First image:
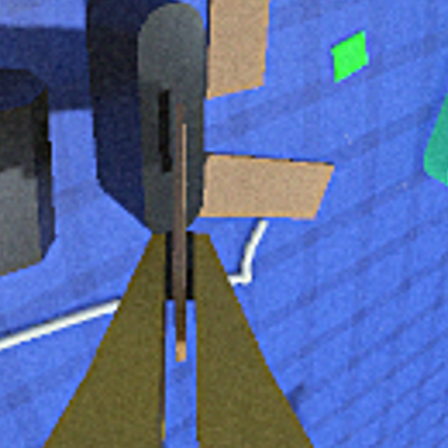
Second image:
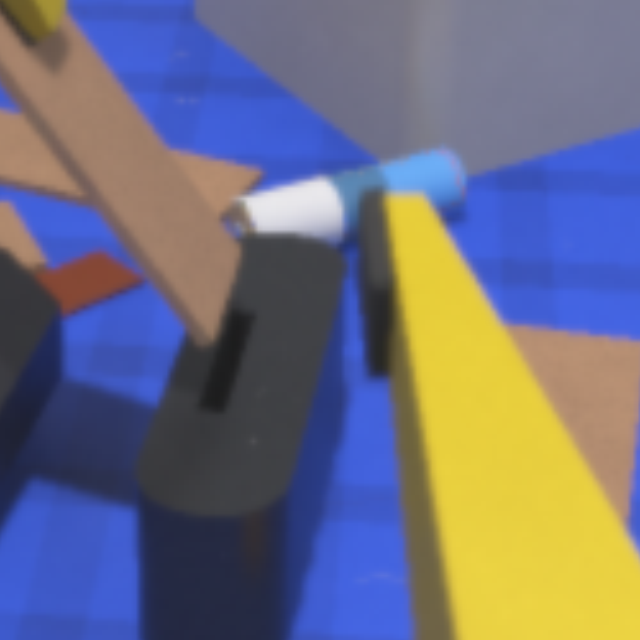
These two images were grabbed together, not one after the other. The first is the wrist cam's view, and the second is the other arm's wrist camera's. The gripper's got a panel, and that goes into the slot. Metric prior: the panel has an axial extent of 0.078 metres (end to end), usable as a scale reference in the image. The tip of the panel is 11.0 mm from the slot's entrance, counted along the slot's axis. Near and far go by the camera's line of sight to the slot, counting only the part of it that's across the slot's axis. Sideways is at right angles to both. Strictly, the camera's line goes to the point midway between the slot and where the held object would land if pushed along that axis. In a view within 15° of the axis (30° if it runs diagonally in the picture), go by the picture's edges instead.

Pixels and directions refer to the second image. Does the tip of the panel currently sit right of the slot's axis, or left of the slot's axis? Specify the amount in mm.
Left, 0.9 mm
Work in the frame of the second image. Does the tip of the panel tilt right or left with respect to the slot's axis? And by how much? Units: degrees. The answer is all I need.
Right, 34°
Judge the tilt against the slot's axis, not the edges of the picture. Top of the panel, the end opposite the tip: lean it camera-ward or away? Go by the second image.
Camera-ward
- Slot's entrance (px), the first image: (164, 132)
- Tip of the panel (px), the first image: (181, 144)
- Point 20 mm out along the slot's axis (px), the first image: (201, 157)
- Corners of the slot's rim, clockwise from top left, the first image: (157, 92), (169, 88), (171, 171), (160, 175)
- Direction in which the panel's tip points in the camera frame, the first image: [0.00, -0.62, 0.79]
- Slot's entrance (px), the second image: (227, 359)
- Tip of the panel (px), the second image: (222, 298)
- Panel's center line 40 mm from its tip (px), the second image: (77, 104)
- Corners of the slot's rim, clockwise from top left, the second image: (230, 310), (257, 312), (224, 413), (196, 409)
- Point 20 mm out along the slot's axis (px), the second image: (228, 254)
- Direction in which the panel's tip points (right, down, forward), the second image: [0.57, 0.75, 0.34]
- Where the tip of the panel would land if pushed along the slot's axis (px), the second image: (222, 355)
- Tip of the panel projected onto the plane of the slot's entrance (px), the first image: (161, 130)
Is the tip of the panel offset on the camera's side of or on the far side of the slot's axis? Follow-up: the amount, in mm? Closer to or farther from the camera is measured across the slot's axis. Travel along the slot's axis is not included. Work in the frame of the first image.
Camera's side, 1.6 mm
